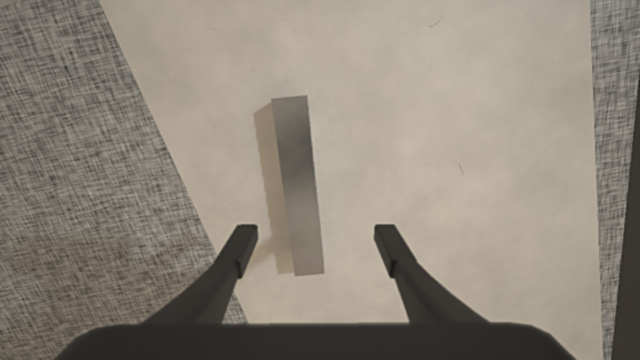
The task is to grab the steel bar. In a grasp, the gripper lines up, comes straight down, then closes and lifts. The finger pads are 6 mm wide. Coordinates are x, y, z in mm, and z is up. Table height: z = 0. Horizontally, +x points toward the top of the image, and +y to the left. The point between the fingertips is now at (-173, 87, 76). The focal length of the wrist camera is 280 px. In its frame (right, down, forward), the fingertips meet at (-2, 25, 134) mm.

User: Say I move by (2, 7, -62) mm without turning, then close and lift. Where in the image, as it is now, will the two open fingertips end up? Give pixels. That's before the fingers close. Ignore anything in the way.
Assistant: (265, 189) and (345, 189)

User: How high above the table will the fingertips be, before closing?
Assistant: 14 mm

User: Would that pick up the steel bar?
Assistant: Yes

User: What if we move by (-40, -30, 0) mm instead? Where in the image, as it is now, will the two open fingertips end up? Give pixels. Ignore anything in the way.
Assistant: (321, 302) and (427, 301)

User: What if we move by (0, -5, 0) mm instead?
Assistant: (268, 232) and (383, 232)

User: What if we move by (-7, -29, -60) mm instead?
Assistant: (318, 202) and (397, 202)
